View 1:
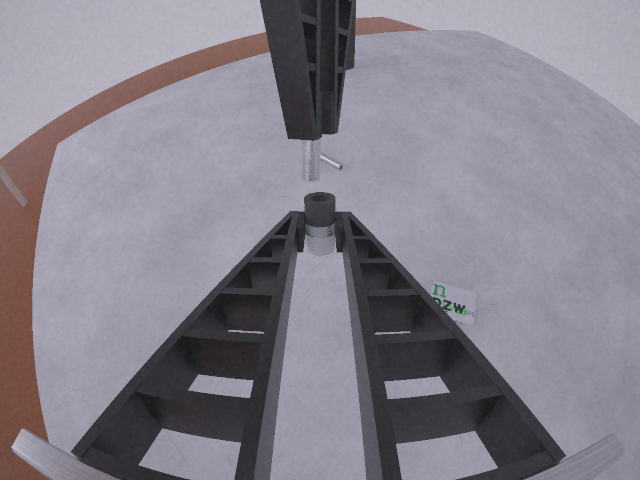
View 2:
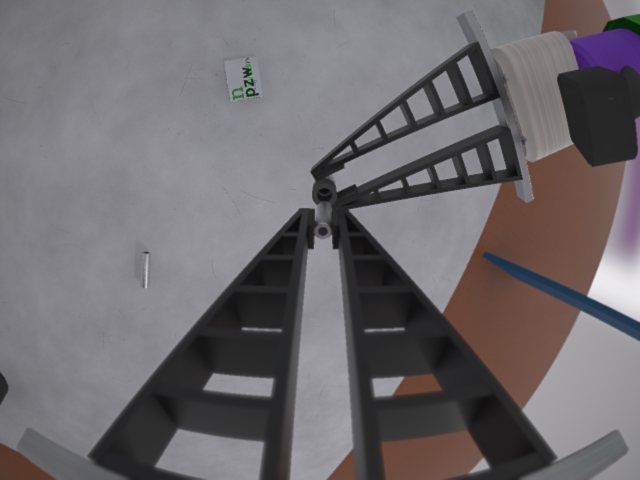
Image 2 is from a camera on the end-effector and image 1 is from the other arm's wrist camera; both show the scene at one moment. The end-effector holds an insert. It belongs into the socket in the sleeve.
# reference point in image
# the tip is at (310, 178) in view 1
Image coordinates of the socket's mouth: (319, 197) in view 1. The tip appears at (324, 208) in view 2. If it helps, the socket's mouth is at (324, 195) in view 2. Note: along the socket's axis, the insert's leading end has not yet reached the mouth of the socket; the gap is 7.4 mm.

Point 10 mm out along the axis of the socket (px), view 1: (319, 173)
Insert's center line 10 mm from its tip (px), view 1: (311, 154)
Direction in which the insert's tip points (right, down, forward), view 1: [-0.04, 0.87, 0.50]
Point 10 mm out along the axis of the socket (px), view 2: (324, 202)
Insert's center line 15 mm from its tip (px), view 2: (323, 219)
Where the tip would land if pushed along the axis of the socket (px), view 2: (324, 203)
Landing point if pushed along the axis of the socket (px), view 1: (311, 195)

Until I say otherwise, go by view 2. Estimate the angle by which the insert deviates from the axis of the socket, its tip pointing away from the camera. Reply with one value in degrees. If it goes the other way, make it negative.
2

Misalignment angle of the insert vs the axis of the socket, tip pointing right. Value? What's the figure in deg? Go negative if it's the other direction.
1

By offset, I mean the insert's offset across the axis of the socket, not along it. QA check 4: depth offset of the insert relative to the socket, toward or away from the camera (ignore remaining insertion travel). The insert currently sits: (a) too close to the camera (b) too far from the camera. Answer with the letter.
b

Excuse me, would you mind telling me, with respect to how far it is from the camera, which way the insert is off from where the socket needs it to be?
Too far from the camera
